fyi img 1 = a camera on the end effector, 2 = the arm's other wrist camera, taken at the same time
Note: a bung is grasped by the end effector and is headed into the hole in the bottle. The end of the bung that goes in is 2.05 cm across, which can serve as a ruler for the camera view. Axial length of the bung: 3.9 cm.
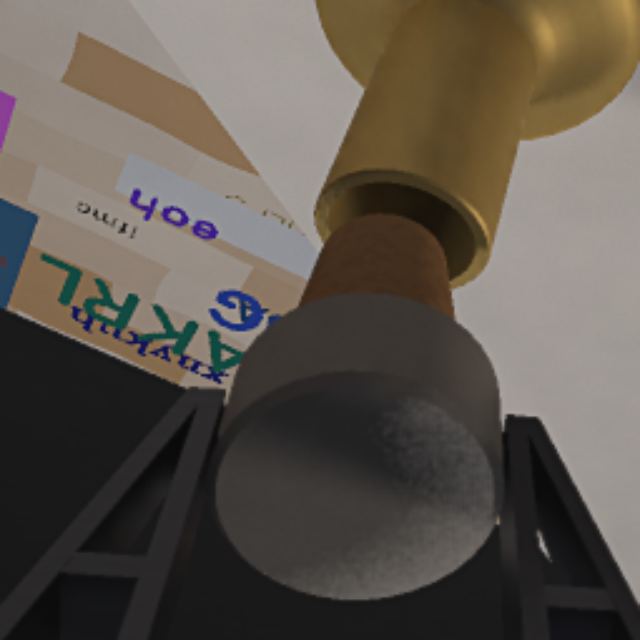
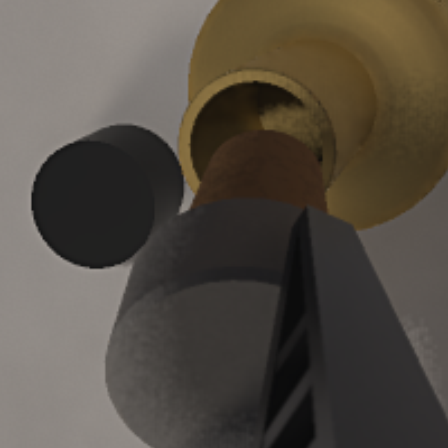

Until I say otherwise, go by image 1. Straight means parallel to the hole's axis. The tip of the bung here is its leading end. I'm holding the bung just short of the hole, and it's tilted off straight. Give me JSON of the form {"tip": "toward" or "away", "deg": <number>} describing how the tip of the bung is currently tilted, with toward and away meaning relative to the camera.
{"tip": "away", "deg": 20}
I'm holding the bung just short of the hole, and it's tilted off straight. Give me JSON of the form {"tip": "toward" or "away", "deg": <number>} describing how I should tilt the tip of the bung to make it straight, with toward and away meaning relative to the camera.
{"tip": "toward", "deg": 20}
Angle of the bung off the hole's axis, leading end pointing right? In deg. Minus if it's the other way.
-7
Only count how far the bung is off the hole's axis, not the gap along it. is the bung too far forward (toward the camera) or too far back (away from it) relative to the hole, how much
too far forward, 4.6 mm
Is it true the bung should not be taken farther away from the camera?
No
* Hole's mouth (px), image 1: (401, 236)
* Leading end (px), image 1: (382, 269)
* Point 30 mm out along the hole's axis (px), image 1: (336, 426)
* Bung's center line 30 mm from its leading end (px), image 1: (364, 431)
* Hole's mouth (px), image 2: (255, 148)
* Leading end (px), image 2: (264, 180)
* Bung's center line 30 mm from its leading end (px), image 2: (246, 322)
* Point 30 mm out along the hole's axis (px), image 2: (188, 202)
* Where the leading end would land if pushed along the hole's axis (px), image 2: (282, 163)
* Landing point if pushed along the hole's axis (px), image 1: (402, 213)
